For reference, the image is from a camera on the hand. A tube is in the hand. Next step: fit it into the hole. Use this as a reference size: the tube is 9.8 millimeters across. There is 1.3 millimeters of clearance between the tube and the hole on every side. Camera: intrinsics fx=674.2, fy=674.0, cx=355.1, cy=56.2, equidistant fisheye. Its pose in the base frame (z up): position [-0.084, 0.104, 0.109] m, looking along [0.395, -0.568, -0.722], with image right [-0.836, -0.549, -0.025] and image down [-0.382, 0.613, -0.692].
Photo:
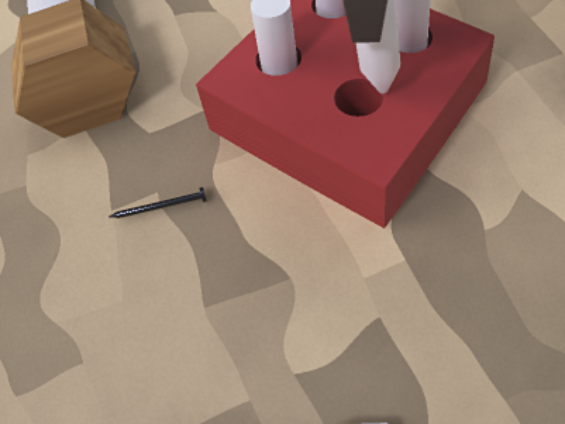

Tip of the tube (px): [383, 89]
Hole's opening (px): [358, 97]
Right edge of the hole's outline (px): [383, 96]
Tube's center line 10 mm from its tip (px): [379, 60]
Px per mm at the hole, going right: 4.0
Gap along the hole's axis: 2.2 mm
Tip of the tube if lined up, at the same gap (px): [358, 91]
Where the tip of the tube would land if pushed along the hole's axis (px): [383, 95]
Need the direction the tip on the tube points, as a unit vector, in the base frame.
[-0.10, -0.01, -1.00]
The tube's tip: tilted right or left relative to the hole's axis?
Right
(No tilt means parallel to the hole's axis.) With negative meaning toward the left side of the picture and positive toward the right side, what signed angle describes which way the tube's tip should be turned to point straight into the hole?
-5°
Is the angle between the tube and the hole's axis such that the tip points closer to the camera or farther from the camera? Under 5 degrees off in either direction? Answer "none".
none
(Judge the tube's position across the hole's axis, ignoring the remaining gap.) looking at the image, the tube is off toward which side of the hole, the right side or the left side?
the right side
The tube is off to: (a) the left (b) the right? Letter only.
b
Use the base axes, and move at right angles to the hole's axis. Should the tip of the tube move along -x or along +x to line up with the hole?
+x
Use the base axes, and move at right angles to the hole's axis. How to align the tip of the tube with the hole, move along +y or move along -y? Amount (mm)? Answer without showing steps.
3.7 mm +y
